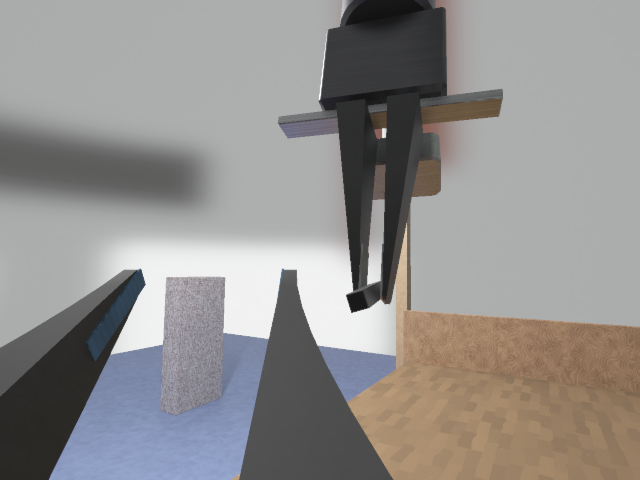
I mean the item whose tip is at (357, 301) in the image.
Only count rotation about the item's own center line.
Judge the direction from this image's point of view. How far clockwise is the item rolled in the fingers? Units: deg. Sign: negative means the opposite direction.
-17.7

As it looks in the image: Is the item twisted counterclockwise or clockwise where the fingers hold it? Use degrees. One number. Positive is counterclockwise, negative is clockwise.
17.7

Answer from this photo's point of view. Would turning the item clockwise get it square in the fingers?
yes
